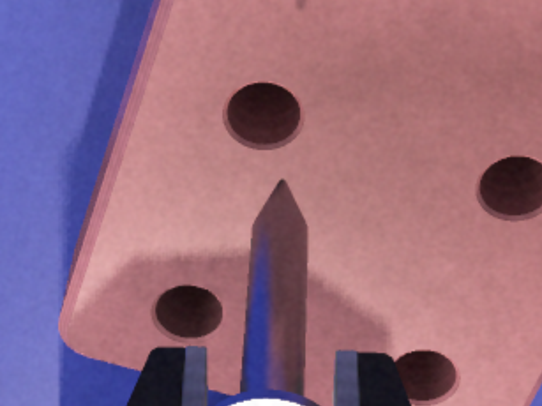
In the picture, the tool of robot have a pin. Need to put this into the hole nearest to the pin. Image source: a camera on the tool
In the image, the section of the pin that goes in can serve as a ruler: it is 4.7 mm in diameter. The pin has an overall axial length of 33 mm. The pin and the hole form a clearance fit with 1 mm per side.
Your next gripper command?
Shift the pin 2.0 mm left. Then guide it straight in.
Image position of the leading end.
[282, 182]
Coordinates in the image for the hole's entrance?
[263, 115]
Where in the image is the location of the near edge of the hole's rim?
[265, 84]
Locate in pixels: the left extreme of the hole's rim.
[226, 113]
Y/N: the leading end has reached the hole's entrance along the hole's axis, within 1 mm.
no
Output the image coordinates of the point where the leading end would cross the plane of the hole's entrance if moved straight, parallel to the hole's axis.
[285, 120]
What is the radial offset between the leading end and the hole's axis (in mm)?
2.1 mm
